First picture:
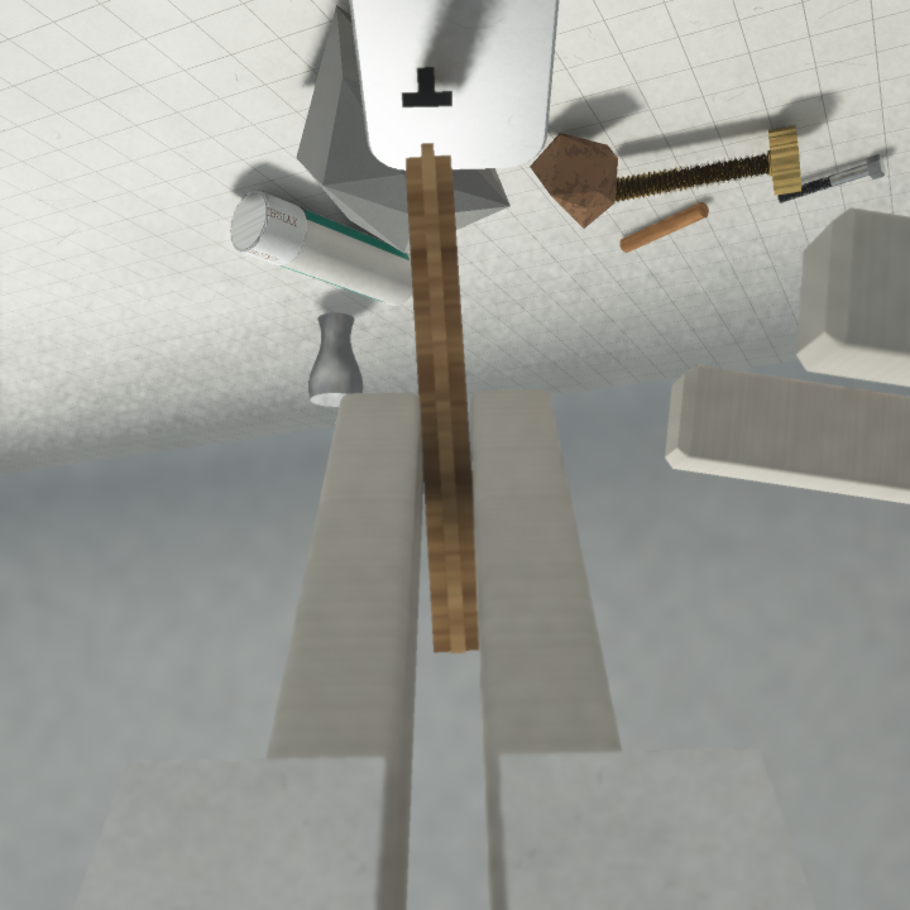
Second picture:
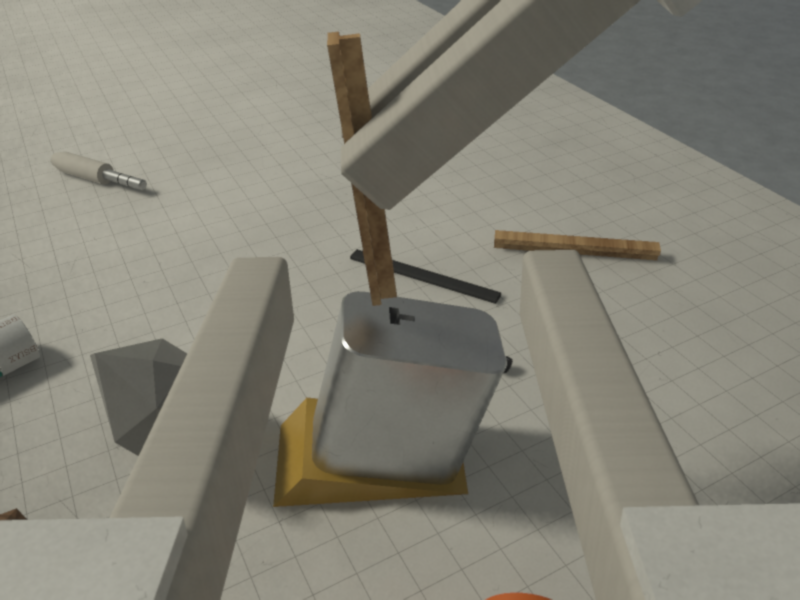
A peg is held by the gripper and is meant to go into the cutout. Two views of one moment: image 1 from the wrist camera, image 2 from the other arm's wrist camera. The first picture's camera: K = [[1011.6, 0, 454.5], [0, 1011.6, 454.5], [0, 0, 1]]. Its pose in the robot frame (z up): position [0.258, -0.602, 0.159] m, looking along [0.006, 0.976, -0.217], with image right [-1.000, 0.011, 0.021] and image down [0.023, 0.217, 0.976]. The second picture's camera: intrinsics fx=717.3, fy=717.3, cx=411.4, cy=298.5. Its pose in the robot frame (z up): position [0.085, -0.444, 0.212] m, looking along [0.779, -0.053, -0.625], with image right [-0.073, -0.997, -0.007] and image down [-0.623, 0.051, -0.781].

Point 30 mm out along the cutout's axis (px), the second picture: [426, 240]
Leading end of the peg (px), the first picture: [427, 153]
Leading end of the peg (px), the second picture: [384, 296]

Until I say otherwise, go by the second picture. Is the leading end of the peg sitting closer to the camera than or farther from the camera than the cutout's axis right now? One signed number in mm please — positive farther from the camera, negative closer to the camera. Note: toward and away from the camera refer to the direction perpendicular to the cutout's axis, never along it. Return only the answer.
-1.6

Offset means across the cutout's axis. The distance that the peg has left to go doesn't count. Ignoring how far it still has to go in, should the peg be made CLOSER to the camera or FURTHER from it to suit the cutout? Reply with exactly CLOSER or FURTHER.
FURTHER
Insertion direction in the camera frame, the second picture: [-0.24, 0.77, 0.59]
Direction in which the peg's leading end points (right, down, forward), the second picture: [0.09, 0.75, 0.66]
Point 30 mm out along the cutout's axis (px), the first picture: [427, 231]
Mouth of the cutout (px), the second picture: [402, 316]

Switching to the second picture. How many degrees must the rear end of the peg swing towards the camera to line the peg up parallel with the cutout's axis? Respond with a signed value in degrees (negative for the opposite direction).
-7

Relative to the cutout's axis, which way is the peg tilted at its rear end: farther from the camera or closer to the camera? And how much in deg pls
Closer, 7°
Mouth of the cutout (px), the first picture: [426, 87]
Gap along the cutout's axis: 7.1 mm
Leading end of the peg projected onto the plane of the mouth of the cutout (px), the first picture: [427, 121]

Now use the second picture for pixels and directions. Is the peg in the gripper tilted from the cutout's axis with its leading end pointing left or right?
Right

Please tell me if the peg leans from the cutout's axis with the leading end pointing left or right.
Right
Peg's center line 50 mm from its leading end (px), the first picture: [445, 447]
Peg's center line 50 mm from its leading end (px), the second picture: [362, 156]
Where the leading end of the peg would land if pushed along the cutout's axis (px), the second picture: [379, 313]
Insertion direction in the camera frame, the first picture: [-0.02, -0.89, 0.46]
